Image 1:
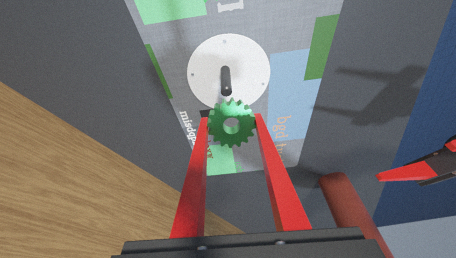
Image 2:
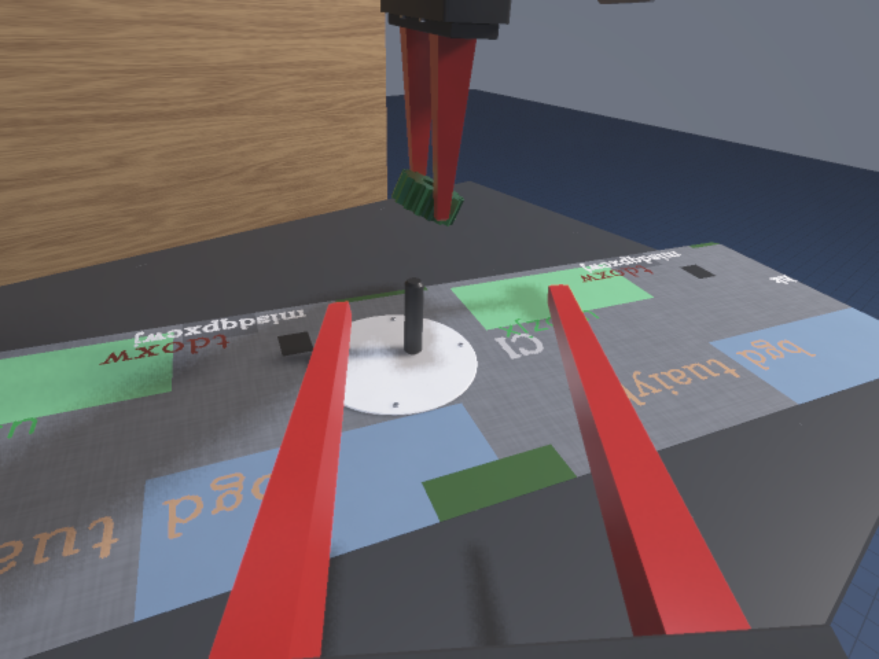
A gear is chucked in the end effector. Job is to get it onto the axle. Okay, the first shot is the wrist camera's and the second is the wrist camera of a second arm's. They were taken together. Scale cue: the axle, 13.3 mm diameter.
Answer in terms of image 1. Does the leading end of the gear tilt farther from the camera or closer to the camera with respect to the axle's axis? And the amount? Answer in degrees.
23.9 deg farther
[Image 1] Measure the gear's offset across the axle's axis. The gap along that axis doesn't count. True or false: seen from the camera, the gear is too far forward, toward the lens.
True
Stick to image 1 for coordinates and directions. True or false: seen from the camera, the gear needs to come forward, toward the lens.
False
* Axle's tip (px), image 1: [226, 92]
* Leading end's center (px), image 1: [230, 119]
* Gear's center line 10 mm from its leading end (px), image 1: [231, 123]
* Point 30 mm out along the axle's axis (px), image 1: [227, 109]
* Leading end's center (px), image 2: [422, 209]
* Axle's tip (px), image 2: [414, 280]
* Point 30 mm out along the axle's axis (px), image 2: [415, 238]
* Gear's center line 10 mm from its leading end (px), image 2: [429, 194]
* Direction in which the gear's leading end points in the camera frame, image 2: [-0.43, 0.81, 0.39]
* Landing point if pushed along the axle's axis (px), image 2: [420, 281]
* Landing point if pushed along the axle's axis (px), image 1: [228, 90]
